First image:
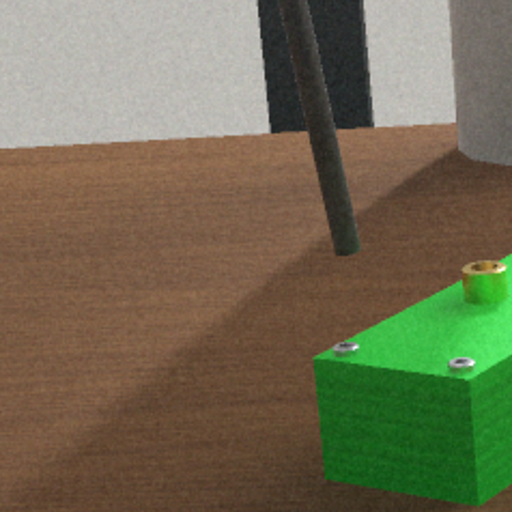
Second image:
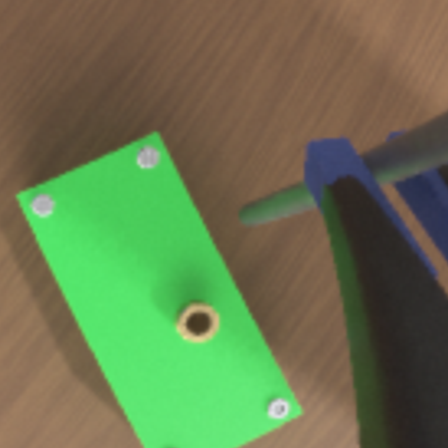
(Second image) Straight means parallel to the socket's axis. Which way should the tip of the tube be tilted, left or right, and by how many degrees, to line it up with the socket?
Right, 2 degrees
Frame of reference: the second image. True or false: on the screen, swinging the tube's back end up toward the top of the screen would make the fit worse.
True
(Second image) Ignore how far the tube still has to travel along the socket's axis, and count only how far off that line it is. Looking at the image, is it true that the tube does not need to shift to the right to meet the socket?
Yes
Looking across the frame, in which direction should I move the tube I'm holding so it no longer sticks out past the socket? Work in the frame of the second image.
To the left.
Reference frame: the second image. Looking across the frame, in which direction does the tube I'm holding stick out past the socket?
To the right.
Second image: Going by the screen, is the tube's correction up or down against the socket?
The correction is down on the screen.
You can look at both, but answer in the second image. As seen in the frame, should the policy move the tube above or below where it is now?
Below
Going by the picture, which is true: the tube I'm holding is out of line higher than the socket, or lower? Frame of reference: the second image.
higher
